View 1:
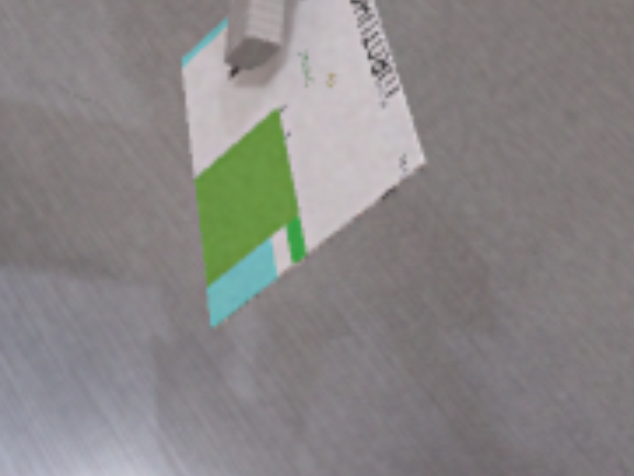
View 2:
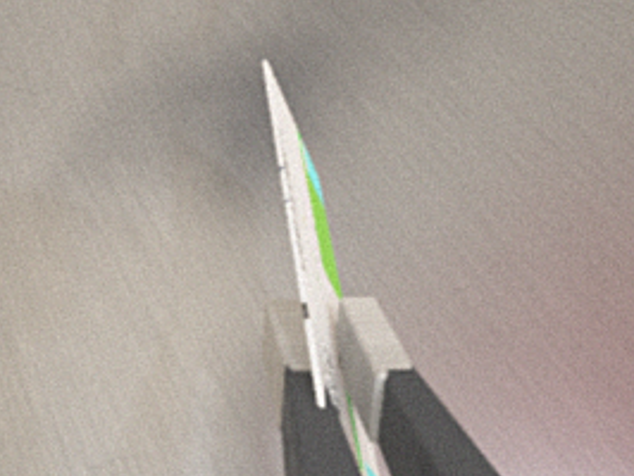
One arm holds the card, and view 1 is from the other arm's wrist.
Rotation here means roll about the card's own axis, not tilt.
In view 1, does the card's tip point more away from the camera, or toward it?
Toward

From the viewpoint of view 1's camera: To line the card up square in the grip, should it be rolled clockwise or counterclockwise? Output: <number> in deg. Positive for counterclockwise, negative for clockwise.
24

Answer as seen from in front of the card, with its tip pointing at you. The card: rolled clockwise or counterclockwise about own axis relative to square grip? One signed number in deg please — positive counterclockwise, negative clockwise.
-24

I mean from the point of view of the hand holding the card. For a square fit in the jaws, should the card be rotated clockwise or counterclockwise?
Clockwise
